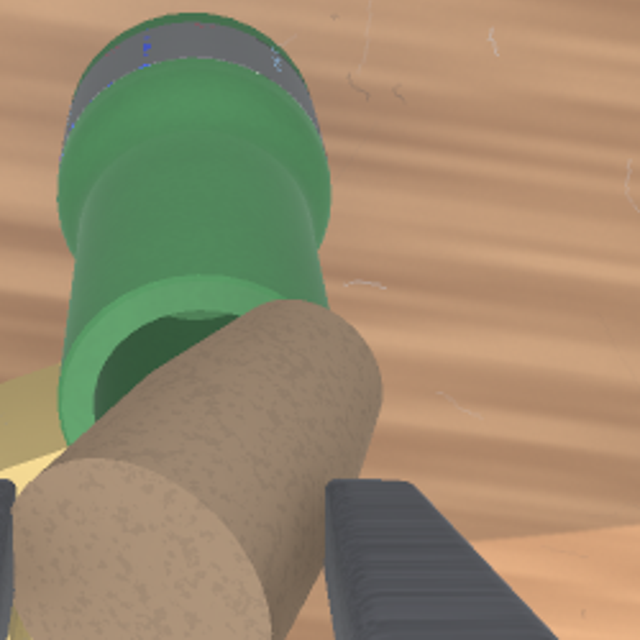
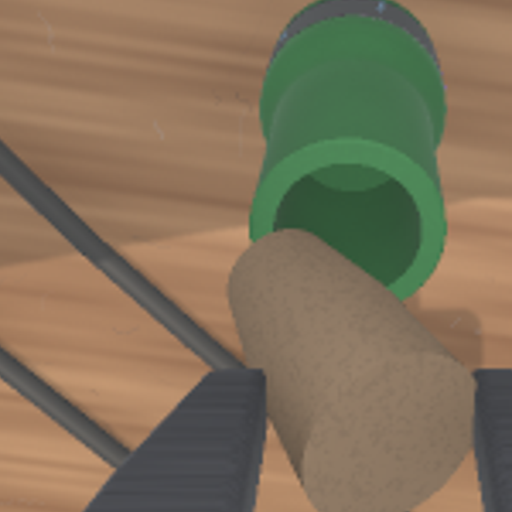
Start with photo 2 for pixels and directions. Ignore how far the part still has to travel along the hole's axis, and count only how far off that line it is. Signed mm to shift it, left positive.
-7.6 mm
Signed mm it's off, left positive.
7.6 mm
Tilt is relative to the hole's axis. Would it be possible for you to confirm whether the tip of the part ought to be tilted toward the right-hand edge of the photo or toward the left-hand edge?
It ought to be tilted toward the right-hand edge.
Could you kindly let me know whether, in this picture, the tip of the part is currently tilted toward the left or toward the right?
The tip is tilted toward the left.
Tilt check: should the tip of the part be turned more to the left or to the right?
right
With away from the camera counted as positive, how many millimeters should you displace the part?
-5.7 mm
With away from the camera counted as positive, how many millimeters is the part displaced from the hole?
5.7 mm
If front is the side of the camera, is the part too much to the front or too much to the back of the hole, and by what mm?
Too much to the back, 5.7 mm.
